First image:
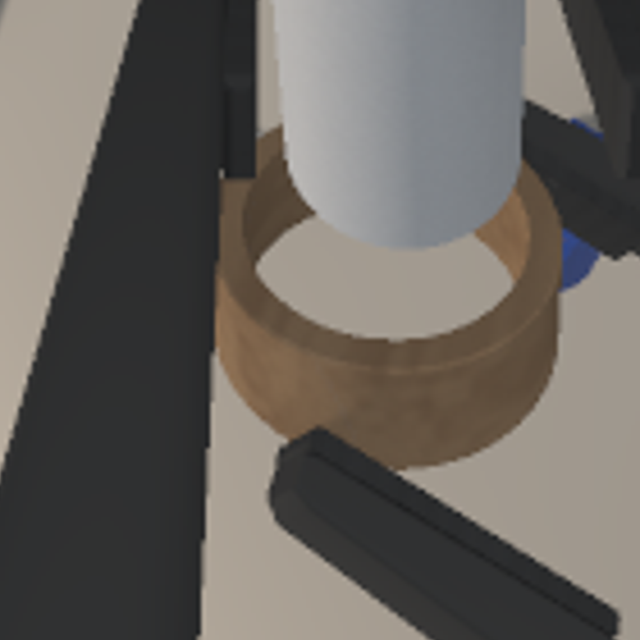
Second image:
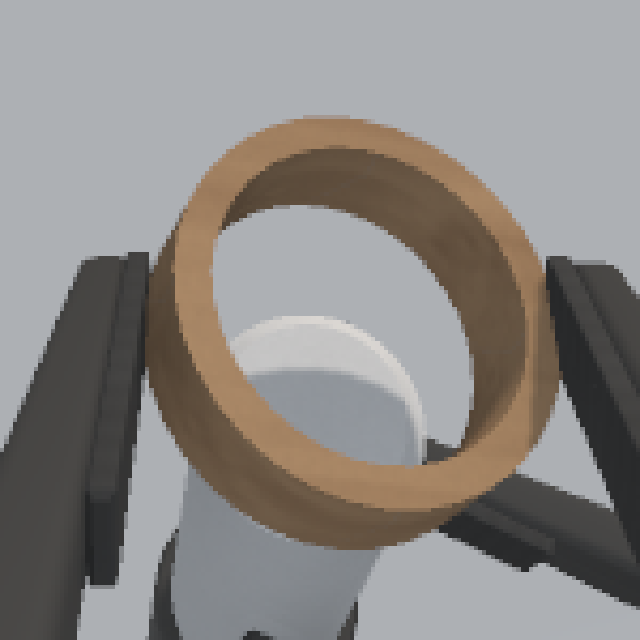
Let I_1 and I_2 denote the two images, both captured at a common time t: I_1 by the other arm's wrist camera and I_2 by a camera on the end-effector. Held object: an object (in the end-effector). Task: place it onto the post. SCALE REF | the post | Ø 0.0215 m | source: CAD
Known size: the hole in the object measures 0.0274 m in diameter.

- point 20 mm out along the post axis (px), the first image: [406, 290]
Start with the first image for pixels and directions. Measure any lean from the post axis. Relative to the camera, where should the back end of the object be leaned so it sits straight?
Away from the camera
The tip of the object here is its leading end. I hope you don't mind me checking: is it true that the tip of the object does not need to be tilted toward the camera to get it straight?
No
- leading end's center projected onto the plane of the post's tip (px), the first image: [382, 149]
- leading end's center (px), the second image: [328, 346]
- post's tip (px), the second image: [314, 413]
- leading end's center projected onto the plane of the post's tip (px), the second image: [314, 393]
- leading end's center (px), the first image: [384, 219]
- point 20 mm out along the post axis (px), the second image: [345, 313]
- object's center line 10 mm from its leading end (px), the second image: [370, 297]
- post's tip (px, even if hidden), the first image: [402, 153]
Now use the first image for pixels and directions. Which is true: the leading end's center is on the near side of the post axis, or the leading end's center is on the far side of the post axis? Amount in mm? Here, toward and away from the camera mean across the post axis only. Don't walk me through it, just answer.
0 mm
